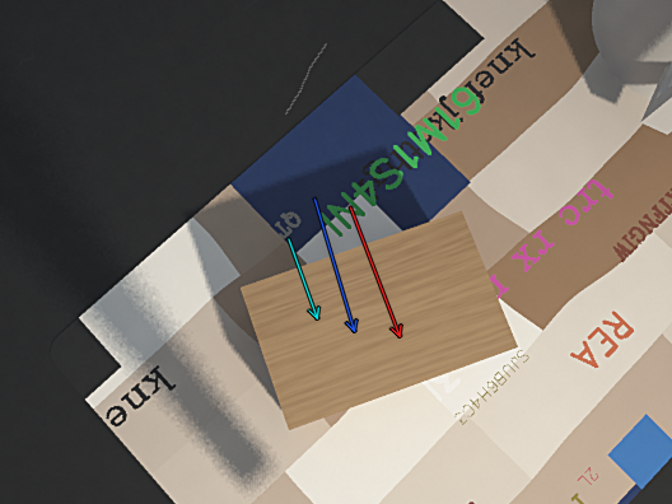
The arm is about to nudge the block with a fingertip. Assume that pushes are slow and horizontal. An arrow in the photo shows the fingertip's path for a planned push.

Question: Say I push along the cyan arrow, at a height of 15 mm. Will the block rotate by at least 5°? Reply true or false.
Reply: true

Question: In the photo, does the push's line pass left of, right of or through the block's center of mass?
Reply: Left of it

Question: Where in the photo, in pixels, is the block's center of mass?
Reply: [372, 323]

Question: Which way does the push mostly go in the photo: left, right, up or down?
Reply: down
